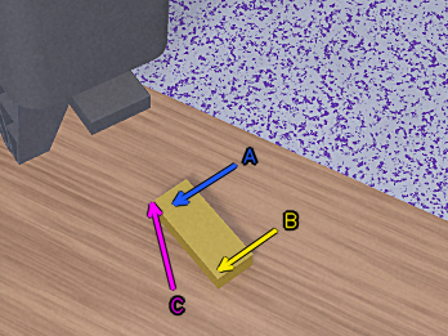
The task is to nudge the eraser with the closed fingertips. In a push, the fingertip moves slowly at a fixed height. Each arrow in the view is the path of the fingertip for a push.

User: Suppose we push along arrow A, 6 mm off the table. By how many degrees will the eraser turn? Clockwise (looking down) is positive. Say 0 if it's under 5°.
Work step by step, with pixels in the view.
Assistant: The push goes from [234, 165] to [175, 203].
In the view, it goes mostly left.
The center of mass is at [202, 233].
The push's line passes above the center of mass.
Pushing left, above the center of mass, turns it counterclockwise.
Answer: -28
